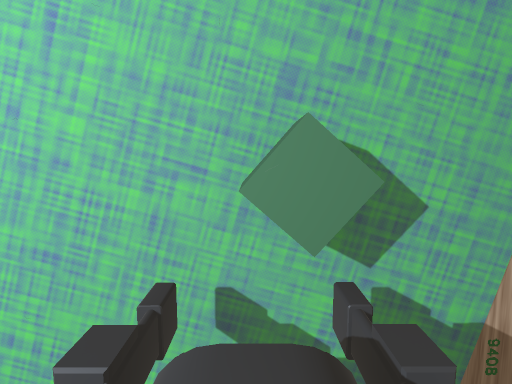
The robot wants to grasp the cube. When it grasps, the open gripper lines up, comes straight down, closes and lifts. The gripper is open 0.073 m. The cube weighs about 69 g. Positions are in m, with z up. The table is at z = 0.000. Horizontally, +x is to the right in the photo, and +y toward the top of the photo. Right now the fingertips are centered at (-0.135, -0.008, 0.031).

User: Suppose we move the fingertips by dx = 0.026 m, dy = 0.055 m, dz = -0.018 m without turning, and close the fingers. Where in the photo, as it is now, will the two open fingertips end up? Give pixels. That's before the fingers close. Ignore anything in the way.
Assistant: (233, 186) and (377, 186)

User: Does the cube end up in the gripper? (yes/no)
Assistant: yes
